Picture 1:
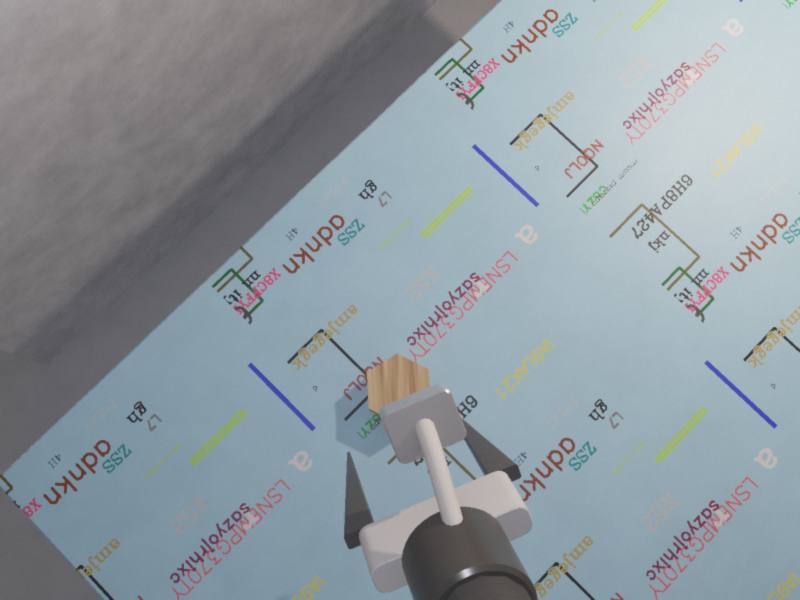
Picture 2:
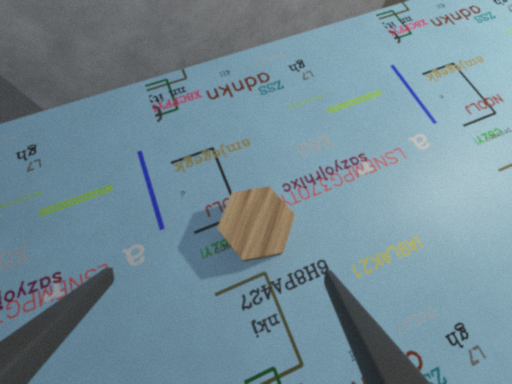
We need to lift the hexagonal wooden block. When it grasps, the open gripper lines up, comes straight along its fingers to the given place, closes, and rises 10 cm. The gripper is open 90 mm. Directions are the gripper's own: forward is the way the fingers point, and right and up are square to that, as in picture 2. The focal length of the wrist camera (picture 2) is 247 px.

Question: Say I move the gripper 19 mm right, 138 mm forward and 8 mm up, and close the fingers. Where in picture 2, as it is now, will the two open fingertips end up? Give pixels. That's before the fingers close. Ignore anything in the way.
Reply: (211, 180) and (305, 182)

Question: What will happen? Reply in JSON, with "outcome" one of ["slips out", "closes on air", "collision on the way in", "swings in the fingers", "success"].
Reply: {"outcome": "slips out"}

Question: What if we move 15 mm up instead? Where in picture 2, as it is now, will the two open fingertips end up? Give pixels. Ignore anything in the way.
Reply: (108, 241) and (327, 243)

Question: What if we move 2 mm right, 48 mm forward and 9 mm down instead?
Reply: (160, 240) and (305, 242)

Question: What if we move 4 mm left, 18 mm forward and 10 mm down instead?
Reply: (128, 269) and (304, 271)

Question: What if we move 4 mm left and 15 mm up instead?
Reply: (98, 241) and (318, 244)
